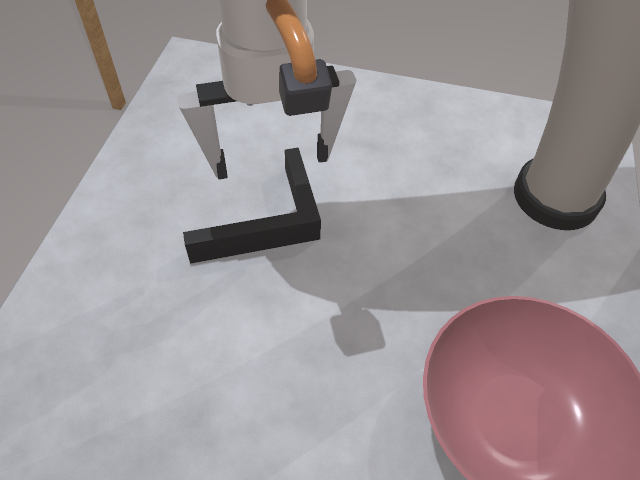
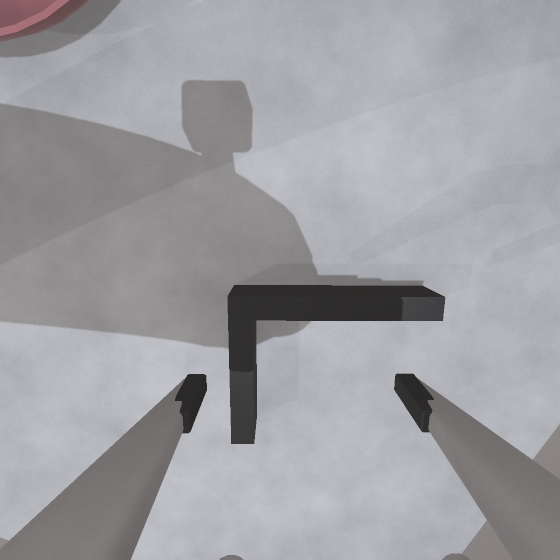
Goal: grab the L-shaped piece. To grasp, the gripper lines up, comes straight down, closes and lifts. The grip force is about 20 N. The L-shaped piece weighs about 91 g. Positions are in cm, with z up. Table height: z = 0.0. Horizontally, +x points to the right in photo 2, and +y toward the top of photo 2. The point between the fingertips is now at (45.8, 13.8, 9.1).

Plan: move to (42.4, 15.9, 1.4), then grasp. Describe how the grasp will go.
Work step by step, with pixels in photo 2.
Open fingertips: (177, 293) and (303, 293)
Their height above the table: 1.4 cm
Way in: a finger hits the L-shaped piece at (319, 305).
Answer: A finger hits the L-shaped piece on the way in.

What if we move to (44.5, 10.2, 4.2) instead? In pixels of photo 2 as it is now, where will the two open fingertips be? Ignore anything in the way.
(205, 398) and (341, 398)
